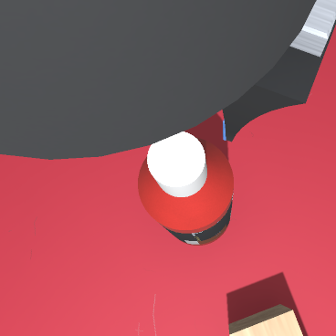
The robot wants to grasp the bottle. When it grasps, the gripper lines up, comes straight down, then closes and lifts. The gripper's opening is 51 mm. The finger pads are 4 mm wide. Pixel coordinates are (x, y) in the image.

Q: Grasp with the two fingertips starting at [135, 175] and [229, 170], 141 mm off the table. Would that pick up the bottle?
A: Yes
